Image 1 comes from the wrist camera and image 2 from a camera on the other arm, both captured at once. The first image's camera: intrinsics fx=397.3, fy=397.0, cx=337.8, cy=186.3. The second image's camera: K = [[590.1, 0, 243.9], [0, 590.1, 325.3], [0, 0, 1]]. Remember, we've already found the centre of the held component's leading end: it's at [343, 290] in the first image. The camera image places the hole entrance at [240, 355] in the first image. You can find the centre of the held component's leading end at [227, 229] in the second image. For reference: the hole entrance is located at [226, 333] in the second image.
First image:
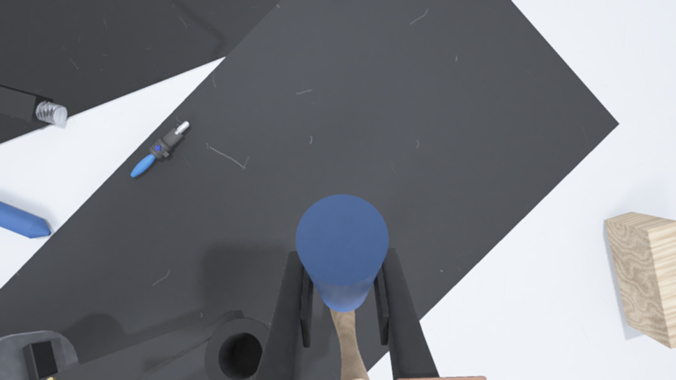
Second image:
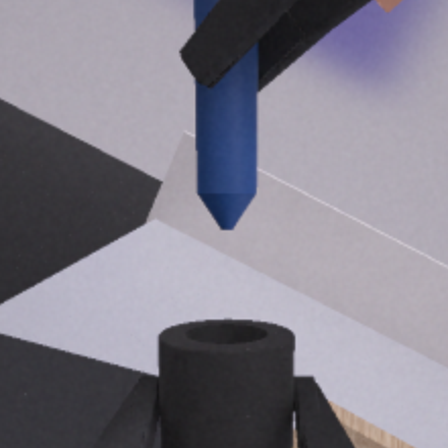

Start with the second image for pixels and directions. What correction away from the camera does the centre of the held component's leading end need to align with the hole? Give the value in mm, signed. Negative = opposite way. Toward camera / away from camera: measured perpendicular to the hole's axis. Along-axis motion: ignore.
-51.2

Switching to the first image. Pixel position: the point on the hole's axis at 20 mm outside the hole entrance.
[227, 357]

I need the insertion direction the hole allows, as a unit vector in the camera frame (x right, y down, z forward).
[0.02, 0.36, 0.93]

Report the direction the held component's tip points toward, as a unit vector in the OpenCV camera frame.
[0.02, 0.36, 0.93]

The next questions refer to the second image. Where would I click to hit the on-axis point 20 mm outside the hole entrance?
[225, 246]

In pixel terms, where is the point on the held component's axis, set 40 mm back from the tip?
[226, 91]

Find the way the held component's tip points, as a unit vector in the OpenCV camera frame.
[0.00, 0.97, 0.22]

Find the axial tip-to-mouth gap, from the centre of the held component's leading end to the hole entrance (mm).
20.4 mm

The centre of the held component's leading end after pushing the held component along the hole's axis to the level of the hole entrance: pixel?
[227, 294]

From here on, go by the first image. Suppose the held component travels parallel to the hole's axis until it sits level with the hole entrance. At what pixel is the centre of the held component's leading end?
[343, 295]
